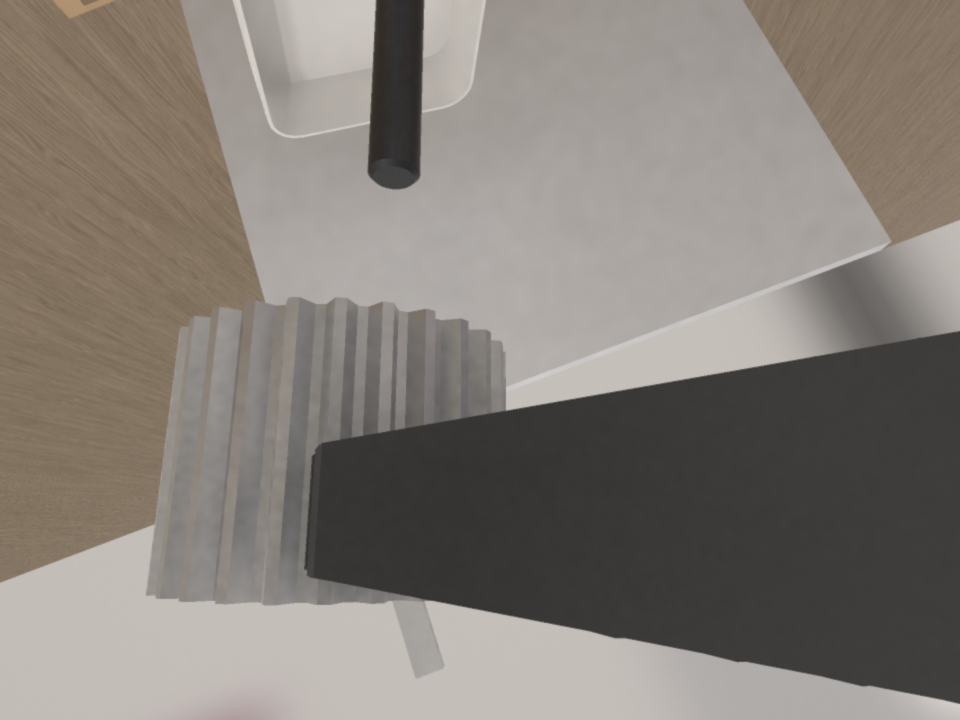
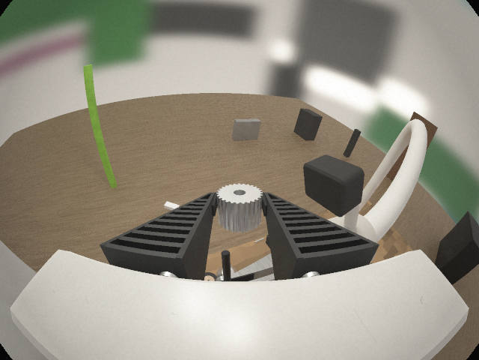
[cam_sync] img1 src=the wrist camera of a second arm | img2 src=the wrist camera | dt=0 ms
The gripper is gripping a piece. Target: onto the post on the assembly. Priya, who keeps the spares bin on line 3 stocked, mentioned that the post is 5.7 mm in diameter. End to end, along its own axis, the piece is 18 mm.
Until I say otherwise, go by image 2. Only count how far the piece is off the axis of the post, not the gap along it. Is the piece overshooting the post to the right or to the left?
right
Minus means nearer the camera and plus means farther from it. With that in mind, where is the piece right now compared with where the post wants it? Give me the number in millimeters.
+4.7 mm
